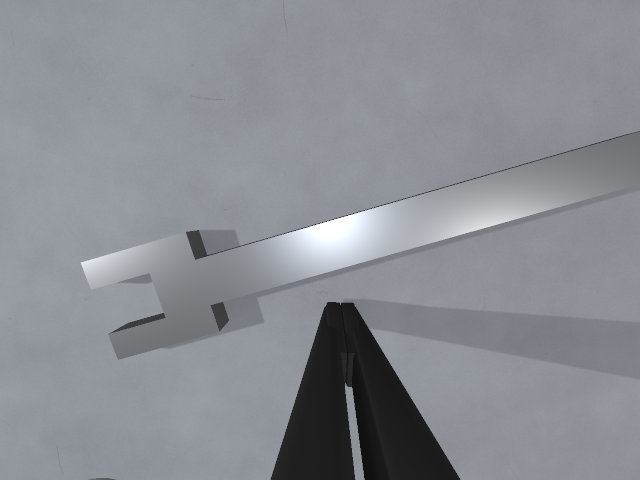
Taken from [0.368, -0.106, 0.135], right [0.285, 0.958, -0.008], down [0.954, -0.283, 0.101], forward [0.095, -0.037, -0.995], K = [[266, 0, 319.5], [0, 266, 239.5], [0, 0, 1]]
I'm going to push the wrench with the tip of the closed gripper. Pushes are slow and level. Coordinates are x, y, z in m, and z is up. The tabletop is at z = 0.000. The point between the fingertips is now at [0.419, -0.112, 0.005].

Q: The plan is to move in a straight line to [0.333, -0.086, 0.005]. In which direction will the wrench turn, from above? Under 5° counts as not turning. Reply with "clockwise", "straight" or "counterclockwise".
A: clockwise

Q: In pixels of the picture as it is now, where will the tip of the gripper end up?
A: [340, 128]

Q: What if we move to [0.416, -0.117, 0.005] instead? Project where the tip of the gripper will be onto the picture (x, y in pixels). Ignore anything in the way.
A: [327, 312]

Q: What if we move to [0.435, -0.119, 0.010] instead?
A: [335, 353]

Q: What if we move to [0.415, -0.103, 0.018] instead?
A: [358, 312]
